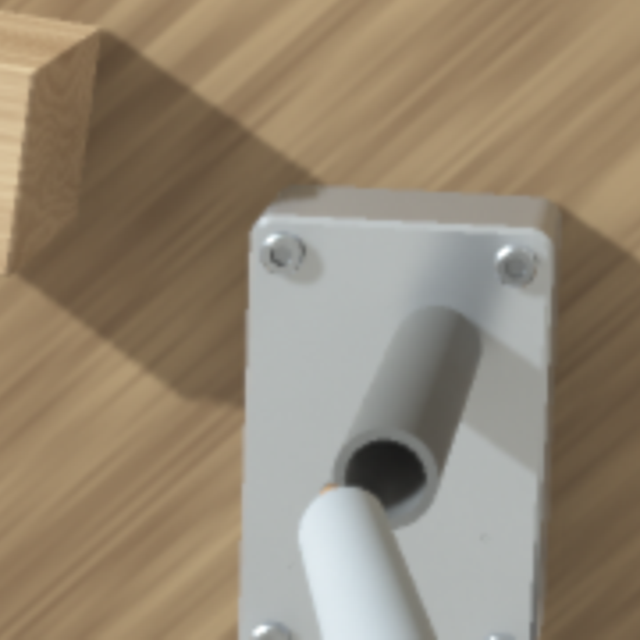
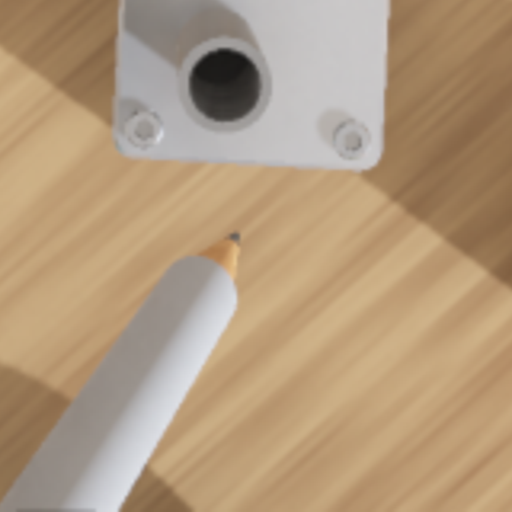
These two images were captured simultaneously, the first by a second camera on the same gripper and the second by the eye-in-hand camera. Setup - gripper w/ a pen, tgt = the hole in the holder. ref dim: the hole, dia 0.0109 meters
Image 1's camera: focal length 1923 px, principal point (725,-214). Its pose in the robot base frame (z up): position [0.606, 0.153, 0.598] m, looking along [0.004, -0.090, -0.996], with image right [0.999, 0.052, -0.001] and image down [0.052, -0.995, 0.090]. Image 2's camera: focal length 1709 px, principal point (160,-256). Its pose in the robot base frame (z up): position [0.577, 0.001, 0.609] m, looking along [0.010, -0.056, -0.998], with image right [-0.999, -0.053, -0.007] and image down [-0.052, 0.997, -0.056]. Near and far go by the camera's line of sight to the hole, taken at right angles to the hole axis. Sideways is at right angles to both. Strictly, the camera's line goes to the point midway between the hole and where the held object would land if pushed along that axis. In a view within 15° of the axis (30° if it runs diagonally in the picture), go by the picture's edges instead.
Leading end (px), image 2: (236,235)
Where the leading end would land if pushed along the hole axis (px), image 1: (380,373)

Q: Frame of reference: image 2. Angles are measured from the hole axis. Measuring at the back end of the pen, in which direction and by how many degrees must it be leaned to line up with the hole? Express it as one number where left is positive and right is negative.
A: -16.6°
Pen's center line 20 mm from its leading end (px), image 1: (345,537)
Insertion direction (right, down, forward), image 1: [0.00, -0.09, 1.00]
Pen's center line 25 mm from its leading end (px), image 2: (181,319)
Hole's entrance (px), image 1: (385,479)
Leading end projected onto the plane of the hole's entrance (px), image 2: (227,183)
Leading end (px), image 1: (328,486)

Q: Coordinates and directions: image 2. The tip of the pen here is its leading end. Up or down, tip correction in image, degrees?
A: Down 9.5°
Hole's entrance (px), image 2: (224,85)

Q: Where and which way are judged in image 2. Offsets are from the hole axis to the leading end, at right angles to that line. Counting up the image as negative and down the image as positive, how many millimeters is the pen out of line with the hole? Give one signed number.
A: +14.4 mm
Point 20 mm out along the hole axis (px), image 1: (356,552)
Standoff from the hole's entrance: 32.8 mm
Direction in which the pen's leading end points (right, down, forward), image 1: [-0.28, 0.08, 0.96]

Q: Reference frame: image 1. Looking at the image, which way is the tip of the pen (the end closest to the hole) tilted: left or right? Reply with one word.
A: left

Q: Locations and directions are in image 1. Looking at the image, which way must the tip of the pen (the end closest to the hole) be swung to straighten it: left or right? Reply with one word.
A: right
